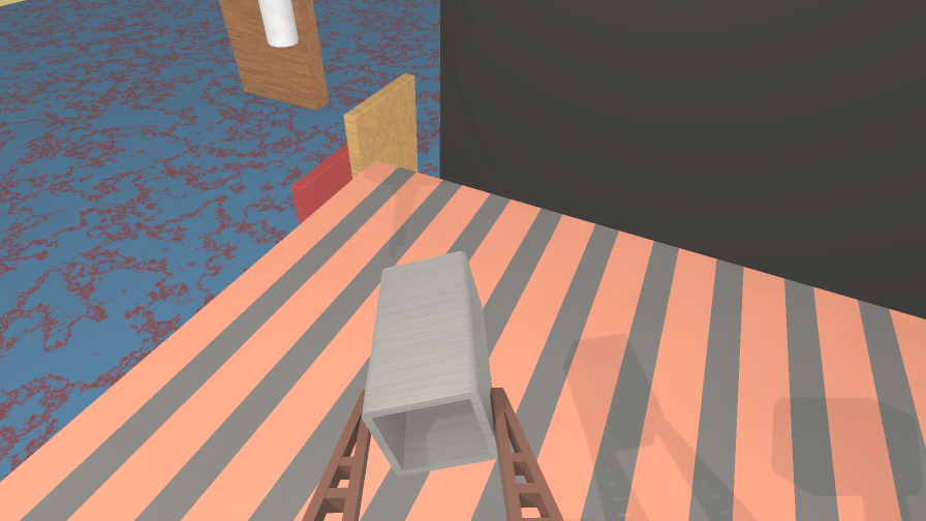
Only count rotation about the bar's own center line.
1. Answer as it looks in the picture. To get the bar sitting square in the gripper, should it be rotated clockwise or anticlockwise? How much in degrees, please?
16° clockwise
